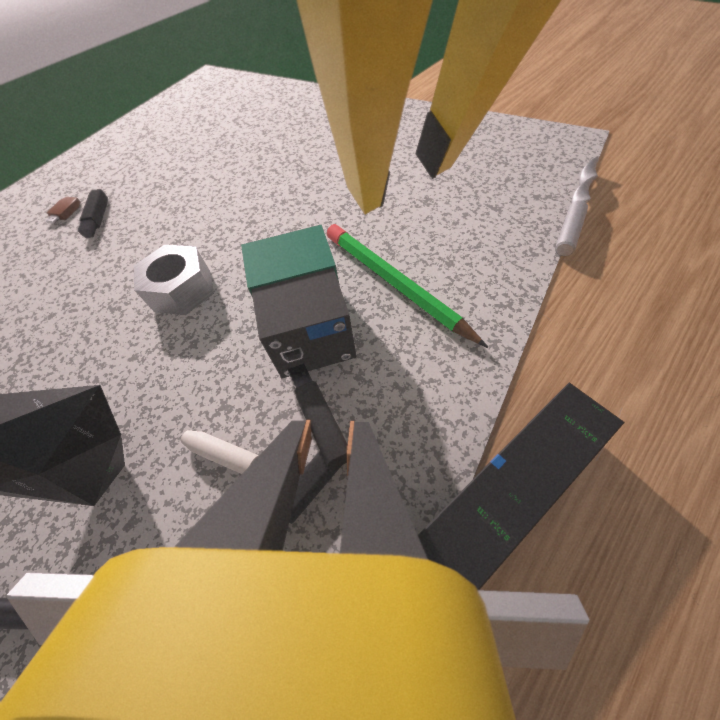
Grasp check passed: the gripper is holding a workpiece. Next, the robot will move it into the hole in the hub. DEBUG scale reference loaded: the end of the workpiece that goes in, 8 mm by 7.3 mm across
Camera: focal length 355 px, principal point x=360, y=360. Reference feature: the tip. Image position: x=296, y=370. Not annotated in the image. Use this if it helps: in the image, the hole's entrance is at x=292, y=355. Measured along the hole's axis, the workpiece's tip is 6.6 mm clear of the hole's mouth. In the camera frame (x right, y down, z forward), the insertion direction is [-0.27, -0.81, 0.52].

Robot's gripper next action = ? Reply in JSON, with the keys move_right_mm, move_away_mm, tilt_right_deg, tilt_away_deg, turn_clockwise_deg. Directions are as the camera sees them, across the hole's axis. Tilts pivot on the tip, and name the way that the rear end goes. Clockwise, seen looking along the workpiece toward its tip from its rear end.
{"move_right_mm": -0.4, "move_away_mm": -3.6, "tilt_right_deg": -10, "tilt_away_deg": 5, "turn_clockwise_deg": -6}
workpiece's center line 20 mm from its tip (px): x=312, y=403
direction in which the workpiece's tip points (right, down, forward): [-0.44, -0.71, 0.55]
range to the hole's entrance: 17.1 cm
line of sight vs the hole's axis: 55°
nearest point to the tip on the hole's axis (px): x=295, y=366
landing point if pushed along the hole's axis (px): x=294, y=359
